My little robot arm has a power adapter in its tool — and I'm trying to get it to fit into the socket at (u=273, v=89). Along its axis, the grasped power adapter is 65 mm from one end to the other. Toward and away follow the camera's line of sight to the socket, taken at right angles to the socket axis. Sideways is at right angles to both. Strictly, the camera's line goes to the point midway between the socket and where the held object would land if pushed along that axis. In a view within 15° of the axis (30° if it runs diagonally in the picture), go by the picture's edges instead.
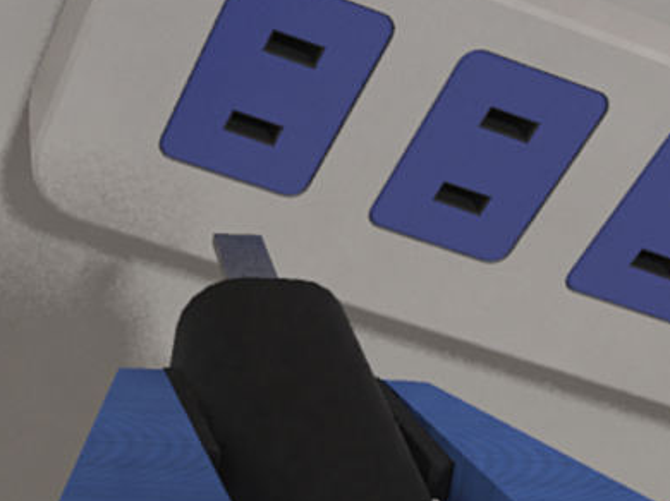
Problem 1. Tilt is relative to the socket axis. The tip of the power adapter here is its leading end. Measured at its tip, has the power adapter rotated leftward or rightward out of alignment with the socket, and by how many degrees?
Leftward, 2.2°
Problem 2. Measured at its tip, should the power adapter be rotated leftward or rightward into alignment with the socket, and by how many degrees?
Rightward, 2.2°
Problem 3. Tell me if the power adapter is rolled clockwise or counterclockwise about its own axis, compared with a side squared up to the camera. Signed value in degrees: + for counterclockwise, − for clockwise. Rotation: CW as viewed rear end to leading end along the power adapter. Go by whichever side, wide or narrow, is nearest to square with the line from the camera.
-24.7
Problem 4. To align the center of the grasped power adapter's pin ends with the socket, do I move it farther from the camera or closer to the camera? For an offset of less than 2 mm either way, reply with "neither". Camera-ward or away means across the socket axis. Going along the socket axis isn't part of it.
Closer
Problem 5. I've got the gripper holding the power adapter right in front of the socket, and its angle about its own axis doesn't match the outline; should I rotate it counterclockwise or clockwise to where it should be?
Rotate it 16.4° clockwise.
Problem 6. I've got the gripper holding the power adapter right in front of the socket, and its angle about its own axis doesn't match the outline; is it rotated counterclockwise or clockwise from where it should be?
It's rotated 16.4° counterclockwise from where it should be.
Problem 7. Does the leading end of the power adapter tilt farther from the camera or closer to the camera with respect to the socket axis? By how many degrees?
Farther, 0.5 deg
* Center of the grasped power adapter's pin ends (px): (228, 279)
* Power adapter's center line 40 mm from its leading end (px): (291, 465)
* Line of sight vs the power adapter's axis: 32.6 deg
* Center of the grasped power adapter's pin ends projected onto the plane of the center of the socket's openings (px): (204, 190)
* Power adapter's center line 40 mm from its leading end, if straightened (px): (279, 471)
